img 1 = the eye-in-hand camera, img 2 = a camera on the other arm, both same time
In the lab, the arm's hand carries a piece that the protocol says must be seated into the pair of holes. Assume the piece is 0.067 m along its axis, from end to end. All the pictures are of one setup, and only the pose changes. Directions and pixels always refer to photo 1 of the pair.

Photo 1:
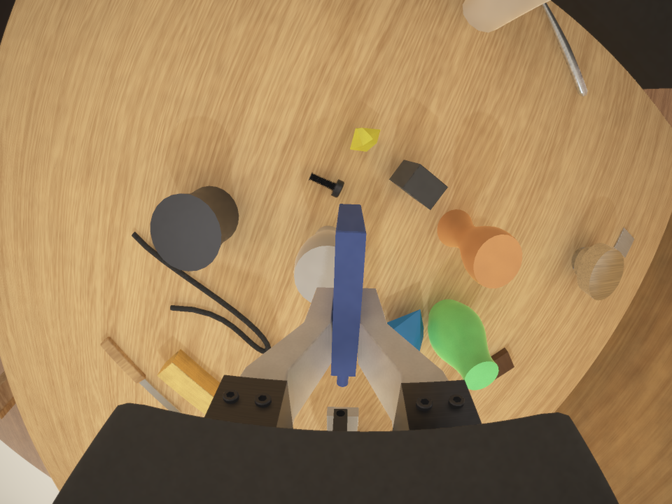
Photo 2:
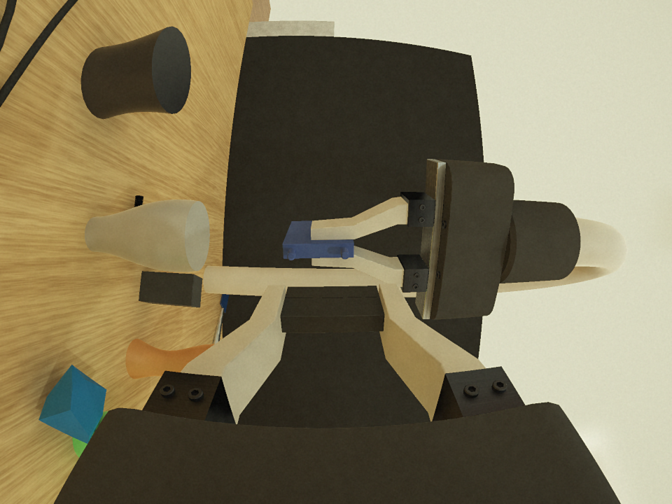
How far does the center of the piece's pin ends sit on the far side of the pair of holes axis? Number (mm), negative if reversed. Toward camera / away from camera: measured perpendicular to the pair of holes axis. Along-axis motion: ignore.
8.0

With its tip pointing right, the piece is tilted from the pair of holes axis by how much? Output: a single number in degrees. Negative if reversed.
-1.5

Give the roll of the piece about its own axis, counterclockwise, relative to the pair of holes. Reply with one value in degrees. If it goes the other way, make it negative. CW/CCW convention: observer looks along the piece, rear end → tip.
0.0

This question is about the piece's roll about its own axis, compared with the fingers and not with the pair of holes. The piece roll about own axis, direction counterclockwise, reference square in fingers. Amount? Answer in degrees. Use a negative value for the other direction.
0.0

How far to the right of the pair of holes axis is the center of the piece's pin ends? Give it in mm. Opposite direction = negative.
0.7
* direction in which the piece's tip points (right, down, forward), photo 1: [-0.03, 0.94, 0.34]

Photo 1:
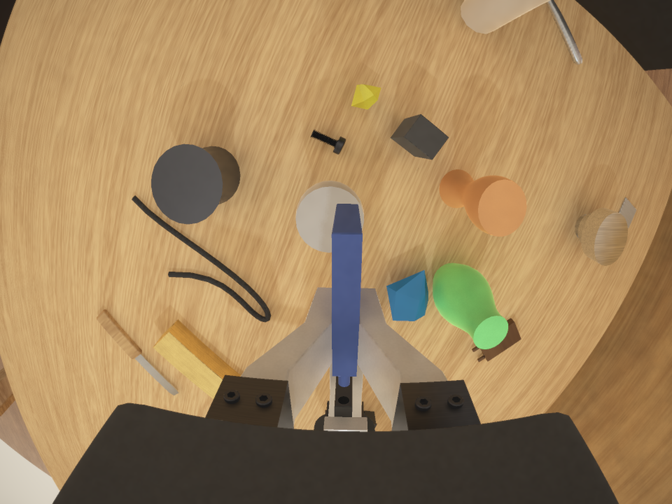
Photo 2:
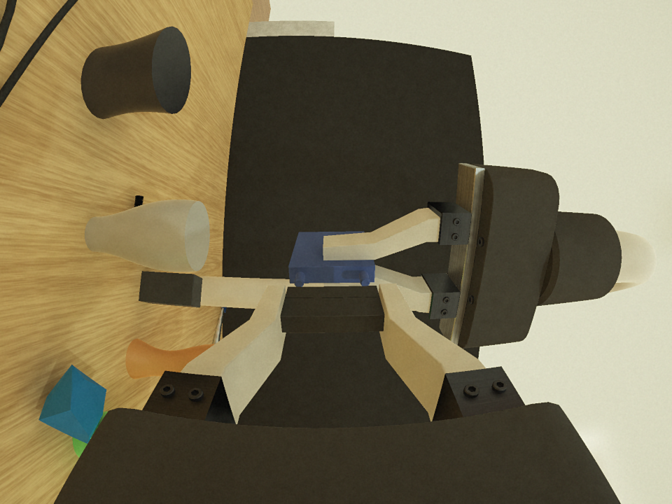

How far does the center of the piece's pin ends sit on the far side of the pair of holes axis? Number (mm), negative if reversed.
0.0

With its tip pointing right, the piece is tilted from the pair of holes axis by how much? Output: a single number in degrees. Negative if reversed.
0.0

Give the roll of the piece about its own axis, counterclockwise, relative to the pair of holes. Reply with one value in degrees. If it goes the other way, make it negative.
0.0

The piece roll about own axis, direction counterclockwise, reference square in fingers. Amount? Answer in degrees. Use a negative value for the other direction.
0.0

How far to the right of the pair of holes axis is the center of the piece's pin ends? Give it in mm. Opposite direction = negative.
0.0
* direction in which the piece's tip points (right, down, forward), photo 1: [0.00, 0.94, 0.35]
